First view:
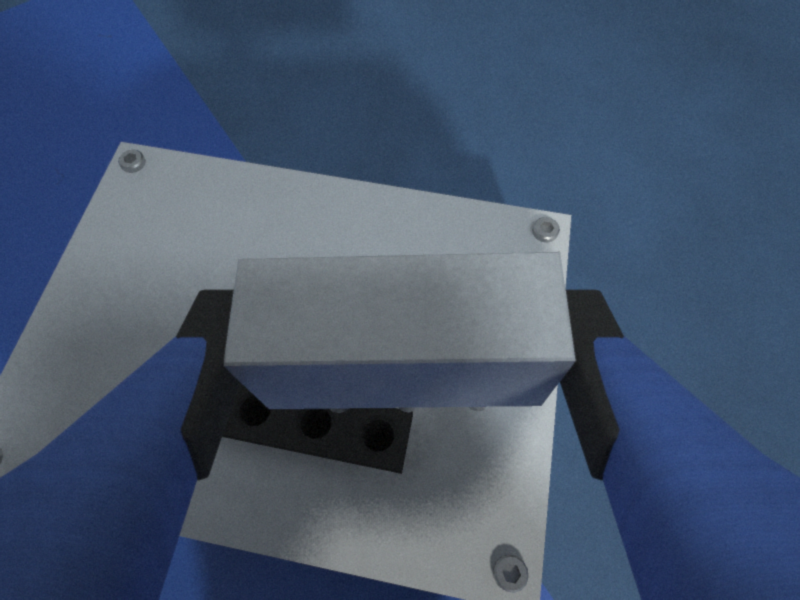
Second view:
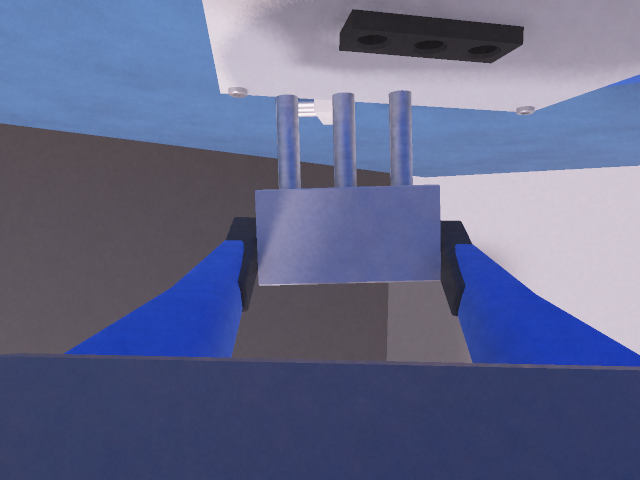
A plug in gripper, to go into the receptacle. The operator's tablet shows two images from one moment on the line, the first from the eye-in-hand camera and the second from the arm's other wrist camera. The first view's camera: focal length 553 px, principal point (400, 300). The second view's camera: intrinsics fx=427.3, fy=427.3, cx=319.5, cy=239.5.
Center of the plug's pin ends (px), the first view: (408, 398)
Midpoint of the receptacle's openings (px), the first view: (315, 422)
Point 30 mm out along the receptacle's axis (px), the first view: (285, 375)
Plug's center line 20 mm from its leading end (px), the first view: (403, 361)
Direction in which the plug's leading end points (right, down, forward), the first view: [0.05, 0.42, 0.91]
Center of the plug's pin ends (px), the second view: (343, 95)
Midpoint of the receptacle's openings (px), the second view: (428, 47)
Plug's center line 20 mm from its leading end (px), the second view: (345, 190)
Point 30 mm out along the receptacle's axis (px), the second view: (424, 194)
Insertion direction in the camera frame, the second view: [0.02, -1.00, -0.06]
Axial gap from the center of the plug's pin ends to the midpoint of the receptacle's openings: 9 mm
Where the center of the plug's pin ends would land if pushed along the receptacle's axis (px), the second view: (344, 50)
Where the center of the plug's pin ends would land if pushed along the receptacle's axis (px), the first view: (407, 411)

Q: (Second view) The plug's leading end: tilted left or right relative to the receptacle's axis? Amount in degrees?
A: 3° left

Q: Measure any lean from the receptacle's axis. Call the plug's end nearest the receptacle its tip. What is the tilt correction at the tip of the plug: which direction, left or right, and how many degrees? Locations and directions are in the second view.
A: Right, 3°

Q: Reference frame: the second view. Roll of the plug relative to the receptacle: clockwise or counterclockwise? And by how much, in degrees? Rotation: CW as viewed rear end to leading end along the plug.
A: 11° counterclockwise

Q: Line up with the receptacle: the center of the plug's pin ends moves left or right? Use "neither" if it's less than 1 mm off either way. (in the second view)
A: Right

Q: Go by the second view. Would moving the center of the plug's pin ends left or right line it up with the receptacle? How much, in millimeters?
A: 17 mm right

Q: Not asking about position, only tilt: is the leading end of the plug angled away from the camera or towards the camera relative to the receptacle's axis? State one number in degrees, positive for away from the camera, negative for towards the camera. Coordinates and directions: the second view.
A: -1

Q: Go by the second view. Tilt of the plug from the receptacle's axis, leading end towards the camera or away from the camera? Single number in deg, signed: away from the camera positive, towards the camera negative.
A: -1
